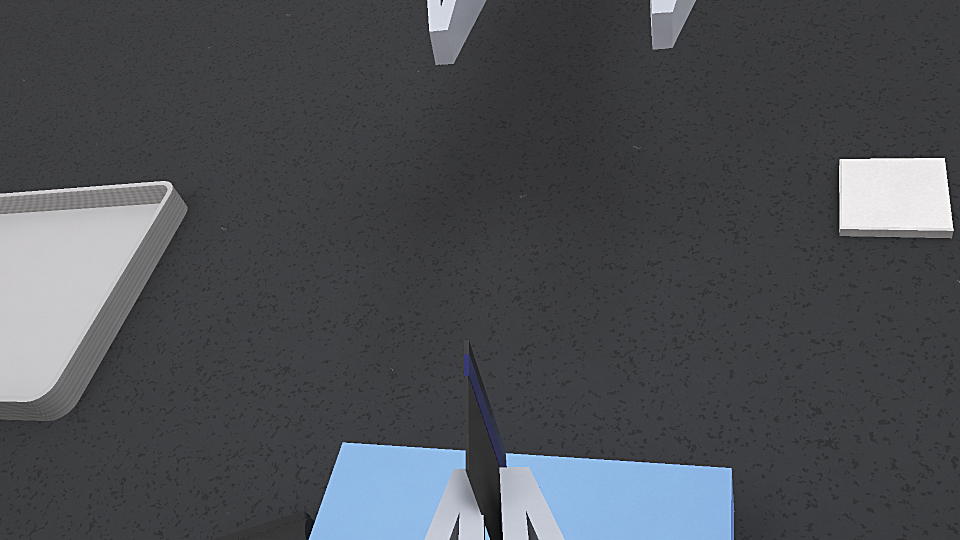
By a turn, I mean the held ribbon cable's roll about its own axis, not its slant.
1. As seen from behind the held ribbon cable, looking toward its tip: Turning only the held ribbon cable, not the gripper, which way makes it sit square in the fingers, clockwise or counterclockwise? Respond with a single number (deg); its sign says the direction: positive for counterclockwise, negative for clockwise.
-14
